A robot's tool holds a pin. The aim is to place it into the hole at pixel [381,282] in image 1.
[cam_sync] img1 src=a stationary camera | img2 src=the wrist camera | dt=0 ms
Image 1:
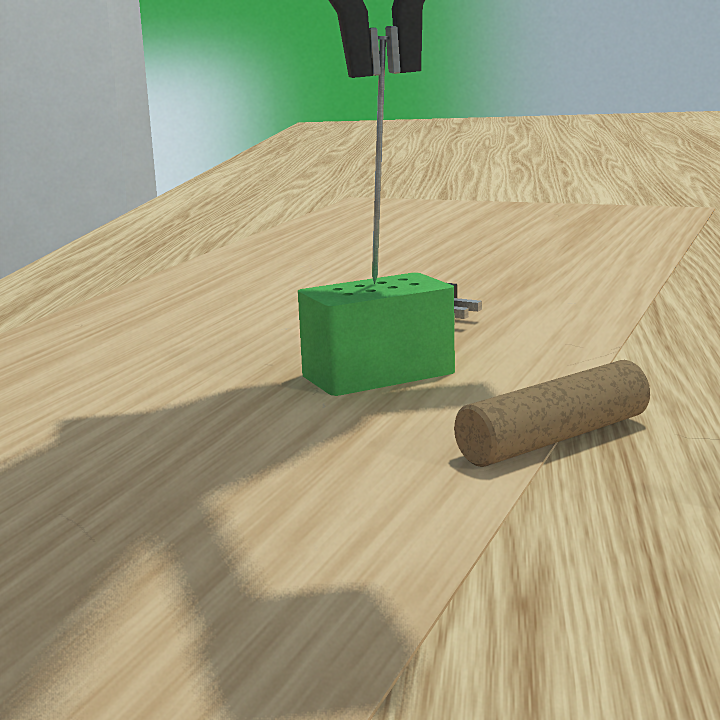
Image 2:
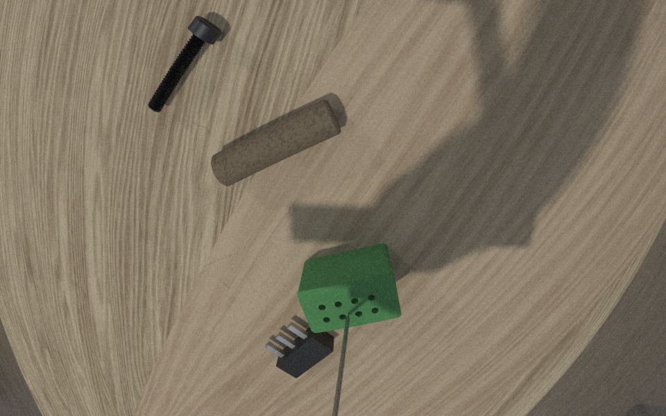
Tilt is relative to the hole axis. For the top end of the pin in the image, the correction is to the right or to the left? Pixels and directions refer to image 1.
left
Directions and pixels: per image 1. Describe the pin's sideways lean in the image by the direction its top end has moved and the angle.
Right, 4°
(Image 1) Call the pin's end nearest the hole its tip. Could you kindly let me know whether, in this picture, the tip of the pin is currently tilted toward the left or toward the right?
The tip is tilted toward the left.
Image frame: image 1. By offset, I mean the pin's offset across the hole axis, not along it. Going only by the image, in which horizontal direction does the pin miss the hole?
Leftward
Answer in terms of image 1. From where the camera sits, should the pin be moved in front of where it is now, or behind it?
behind
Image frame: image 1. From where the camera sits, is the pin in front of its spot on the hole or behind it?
in front
